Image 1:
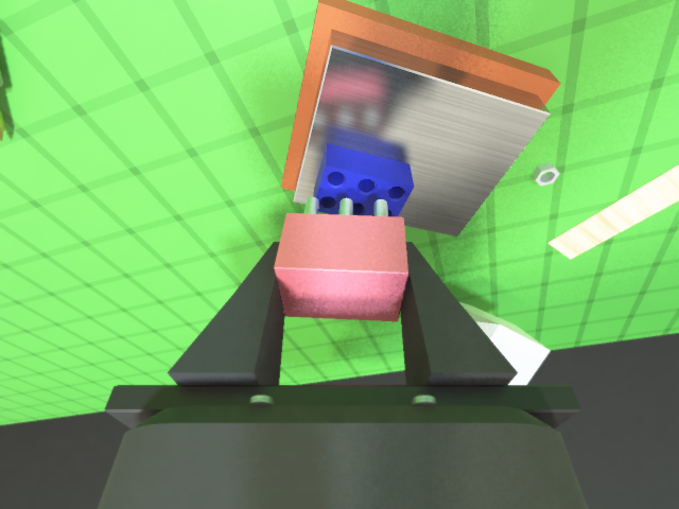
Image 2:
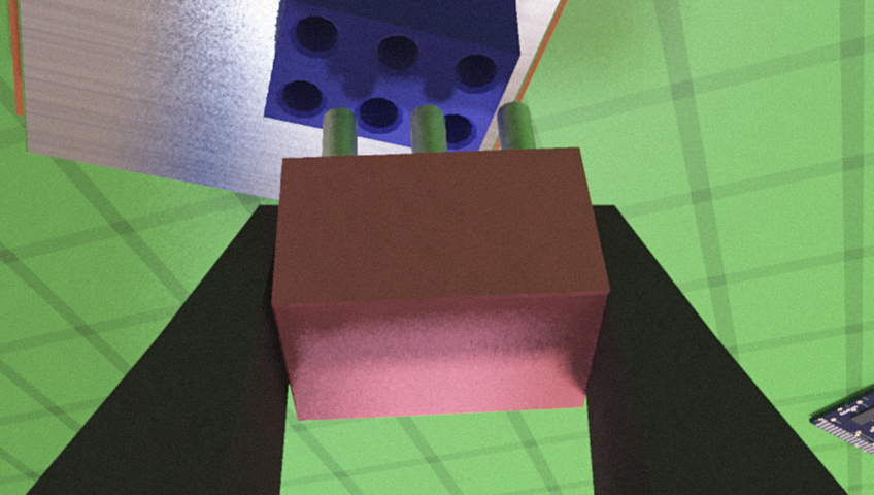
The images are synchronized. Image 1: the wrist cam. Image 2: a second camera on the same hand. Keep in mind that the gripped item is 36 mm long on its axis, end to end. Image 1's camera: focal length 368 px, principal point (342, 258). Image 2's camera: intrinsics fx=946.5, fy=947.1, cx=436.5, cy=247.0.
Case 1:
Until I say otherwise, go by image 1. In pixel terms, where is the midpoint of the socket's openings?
(361, 198)
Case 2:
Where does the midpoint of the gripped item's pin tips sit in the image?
(346, 216)
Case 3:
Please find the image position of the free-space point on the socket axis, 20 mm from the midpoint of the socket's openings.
(363, 235)
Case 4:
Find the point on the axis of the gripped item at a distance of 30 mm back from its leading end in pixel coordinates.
(342, 280)
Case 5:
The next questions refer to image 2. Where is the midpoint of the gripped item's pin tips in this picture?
(427, 148)
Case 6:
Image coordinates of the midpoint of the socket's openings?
(387, 86)
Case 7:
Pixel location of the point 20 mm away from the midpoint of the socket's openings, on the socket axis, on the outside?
(382, 181)
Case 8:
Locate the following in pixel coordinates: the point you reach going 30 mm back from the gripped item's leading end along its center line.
(438, 319)
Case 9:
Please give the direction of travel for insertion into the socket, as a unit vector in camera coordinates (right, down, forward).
[0.00, -0.76, 0.65]
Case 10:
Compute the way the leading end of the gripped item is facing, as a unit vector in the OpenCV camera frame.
[-0.05, -0.77, 0.64]
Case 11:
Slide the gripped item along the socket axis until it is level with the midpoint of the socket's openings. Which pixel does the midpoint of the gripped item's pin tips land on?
(427, 95)
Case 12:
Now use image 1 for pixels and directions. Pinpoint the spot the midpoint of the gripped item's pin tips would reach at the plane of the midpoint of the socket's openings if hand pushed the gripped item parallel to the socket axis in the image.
(346, 195)
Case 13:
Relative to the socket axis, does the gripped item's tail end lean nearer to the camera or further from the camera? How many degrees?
Nearer, 1°
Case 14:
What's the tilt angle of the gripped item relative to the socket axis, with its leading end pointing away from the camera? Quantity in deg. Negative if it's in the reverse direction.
1
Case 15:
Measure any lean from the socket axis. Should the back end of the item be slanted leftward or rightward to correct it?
It should be slanted rightward.
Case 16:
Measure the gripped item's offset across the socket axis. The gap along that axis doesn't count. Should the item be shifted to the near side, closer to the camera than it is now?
No
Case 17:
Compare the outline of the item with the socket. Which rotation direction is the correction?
Clockwise
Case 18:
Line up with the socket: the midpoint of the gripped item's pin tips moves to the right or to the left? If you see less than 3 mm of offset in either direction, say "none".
Right
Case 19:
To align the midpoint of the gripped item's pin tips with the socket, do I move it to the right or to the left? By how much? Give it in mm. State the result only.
Right, 6 mm
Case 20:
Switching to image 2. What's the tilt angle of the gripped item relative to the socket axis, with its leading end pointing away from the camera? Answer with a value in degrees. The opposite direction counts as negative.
-1
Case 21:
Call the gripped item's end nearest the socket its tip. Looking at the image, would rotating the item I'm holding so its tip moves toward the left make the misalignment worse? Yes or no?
Yes
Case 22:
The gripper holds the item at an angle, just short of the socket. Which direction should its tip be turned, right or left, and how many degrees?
Right, 3 degrees
